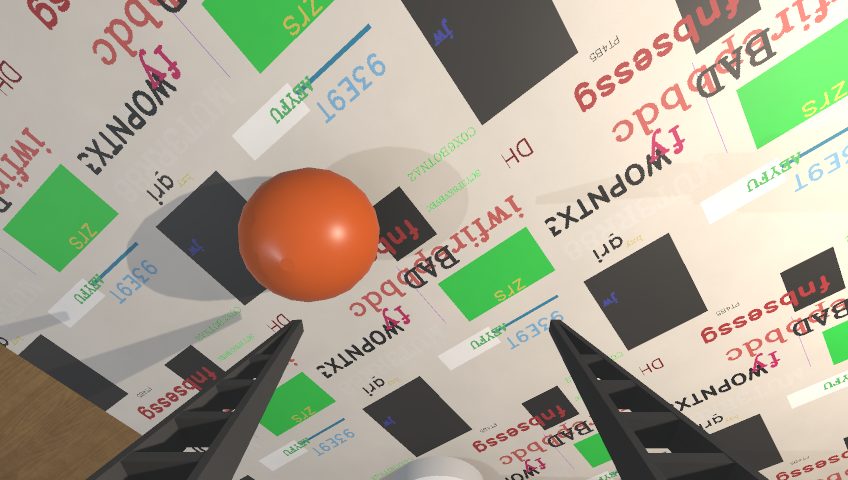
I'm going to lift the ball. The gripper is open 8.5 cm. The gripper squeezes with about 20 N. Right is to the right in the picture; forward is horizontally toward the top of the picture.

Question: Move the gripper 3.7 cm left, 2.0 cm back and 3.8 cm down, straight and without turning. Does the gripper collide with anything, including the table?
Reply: No
